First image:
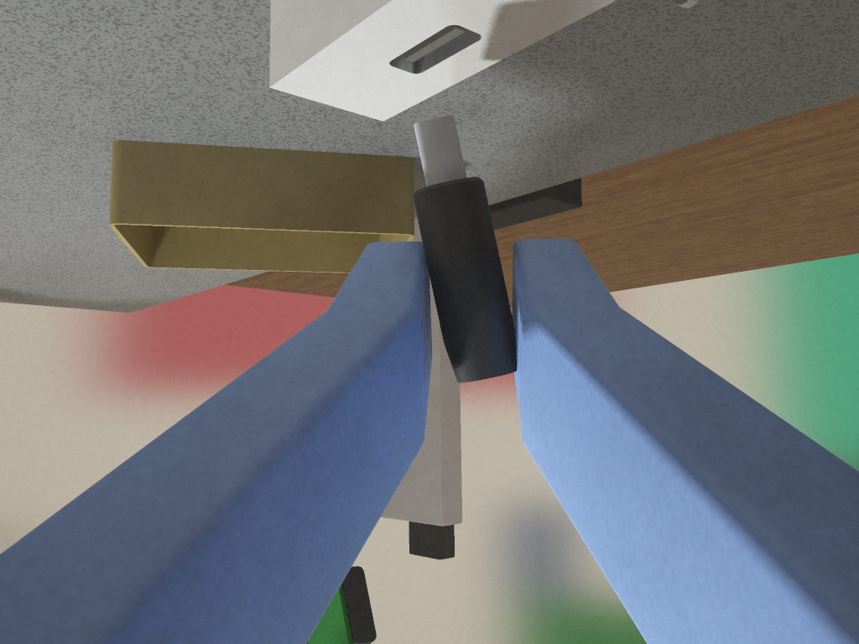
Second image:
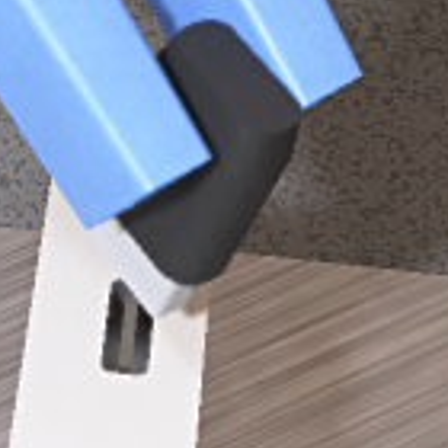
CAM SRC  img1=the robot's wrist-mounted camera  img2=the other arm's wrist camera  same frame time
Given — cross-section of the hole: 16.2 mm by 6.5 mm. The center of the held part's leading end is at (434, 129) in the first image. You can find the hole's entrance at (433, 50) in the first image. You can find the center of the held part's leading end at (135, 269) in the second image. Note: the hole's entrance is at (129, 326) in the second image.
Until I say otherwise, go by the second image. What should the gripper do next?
Tilt the held part's tail end 14° left, pivoting on its tip. Turn it 43° clockwise, as seen from its tail end. Then slide it straight in.
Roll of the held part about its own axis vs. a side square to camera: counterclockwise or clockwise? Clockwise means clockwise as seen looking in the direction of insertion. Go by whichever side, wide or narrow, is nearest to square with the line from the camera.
clockwise
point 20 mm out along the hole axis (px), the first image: (435, 176)
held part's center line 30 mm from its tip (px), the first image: (475, 321)
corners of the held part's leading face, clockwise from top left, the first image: (412, 121), (453, 112), (454, 136), (418, 144)
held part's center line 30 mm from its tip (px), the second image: (215, 120)
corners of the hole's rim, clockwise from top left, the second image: (111, 277), (157, 283), (147, 377), (99, 371)
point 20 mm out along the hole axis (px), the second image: (139, 233)
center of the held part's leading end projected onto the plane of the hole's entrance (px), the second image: (129, 326)
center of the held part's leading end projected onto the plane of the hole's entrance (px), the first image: (433, 51)
